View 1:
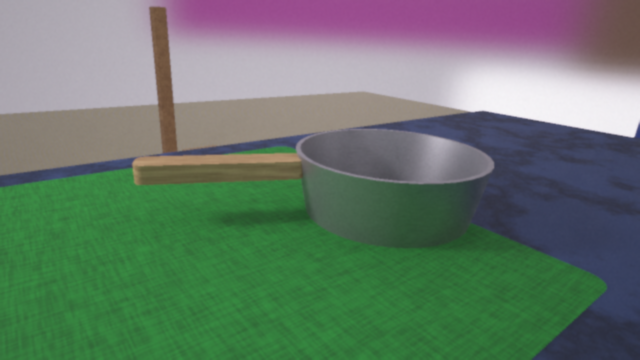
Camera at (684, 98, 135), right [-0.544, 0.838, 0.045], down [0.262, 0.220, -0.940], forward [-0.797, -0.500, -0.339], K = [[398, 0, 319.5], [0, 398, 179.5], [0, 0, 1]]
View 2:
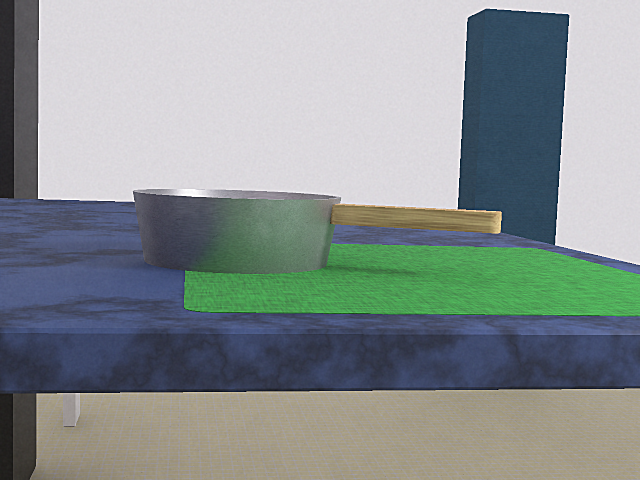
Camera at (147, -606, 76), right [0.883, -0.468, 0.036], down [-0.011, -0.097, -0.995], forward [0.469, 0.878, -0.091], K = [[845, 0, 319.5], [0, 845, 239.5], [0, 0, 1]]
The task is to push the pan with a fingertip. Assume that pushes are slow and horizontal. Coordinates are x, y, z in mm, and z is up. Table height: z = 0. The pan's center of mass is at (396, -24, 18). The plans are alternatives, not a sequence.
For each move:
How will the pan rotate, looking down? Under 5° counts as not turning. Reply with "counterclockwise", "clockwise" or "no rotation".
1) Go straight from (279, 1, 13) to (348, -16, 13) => no rotation
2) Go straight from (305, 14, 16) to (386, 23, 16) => clockwise
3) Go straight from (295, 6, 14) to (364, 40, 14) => clockwise
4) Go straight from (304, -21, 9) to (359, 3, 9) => clockwise
